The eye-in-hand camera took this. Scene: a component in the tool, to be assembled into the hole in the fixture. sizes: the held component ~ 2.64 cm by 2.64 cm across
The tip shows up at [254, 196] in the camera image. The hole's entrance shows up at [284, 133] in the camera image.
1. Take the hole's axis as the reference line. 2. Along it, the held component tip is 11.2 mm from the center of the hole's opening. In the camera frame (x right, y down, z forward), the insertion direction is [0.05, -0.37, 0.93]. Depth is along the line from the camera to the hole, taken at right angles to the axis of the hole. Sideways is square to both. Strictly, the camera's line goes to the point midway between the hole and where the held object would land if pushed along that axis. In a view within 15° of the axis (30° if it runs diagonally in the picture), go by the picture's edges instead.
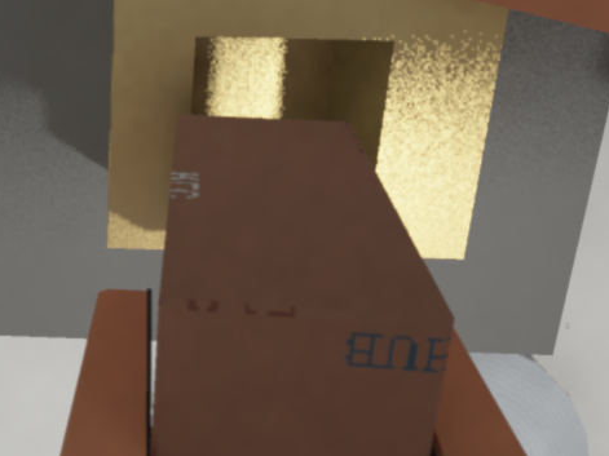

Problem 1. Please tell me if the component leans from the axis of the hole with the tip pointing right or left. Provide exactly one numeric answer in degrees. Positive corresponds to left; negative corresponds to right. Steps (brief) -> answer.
Tip at [254, 196]
50 mm back along its center line: [276, 340]
If it were straight, that would be at [315, 342]
The difference has a component of 33.6 px left
At about 8.91 px/mm, that's 33.6 / 8.91 = 3.8 mm
Its back end leans asin(3.8 / 50) = 4° that way, so its tip points right
Final answer: -4
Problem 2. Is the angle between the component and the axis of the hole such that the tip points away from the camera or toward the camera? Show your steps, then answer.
If it were straight, the component would be seen about 21° from end-on
It's seen about 19° from end-on
Its back end leans 21 - 19 = 2° toward the camera, so its tip points away from the camera
Final answer: away
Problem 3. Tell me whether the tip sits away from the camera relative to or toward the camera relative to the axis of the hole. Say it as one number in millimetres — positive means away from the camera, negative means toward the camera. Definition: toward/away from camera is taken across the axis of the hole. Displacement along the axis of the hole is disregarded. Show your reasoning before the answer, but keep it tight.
Tip at [254, 196], hole at [284, 133]
Gap along the axis ≈ 11.2 mm
Pushed straight in, it lands at [245, 174]
Its miss has a component of 19.2 px away from the camera
Scale that way ≈ 5.53 px/mm
Offset = 19.2 / 5.53 = 3.5 mm
Final answer: 3.5
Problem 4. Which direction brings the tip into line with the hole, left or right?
right
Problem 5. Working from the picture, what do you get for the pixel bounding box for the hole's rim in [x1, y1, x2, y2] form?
[183, 36, 394, 225]
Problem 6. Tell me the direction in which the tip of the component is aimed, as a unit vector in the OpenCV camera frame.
[0.14, -0.36, 0.92]
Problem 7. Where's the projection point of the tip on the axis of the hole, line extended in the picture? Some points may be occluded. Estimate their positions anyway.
[296, 153]
